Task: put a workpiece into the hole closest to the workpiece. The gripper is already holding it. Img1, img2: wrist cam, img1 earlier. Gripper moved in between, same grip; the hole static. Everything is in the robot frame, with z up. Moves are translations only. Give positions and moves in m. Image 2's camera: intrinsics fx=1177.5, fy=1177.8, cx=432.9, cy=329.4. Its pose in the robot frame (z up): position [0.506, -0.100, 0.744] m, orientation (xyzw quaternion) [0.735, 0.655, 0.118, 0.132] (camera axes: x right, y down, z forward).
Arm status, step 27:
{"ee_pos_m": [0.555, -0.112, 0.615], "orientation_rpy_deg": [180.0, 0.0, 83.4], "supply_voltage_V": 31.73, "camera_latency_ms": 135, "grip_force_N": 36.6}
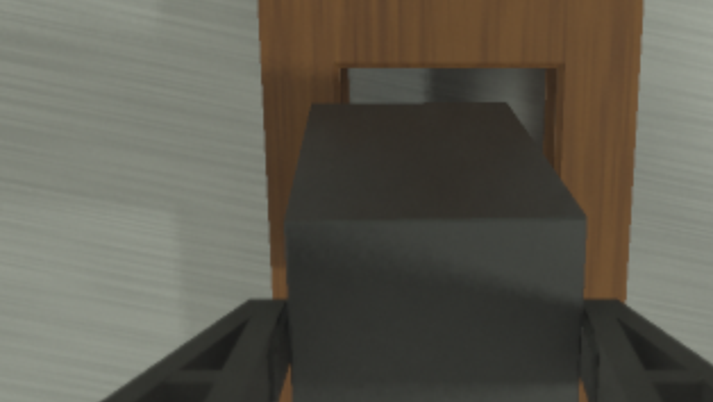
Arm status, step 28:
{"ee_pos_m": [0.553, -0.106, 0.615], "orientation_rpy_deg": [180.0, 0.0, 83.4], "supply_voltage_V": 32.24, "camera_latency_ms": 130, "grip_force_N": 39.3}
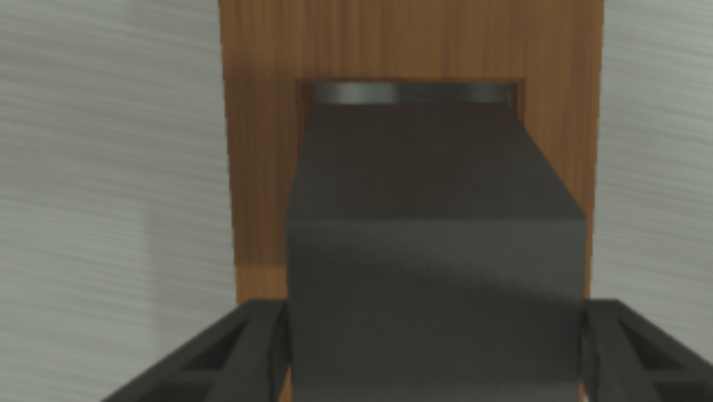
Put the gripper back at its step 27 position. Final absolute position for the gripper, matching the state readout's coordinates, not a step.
[0.555, -0.112, 0.615]
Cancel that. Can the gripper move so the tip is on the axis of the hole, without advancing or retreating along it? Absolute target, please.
[0.554, -0.106, 0.615]
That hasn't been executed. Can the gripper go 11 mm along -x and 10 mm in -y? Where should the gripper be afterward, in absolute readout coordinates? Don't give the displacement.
[0.542, -0.116, 0.615]
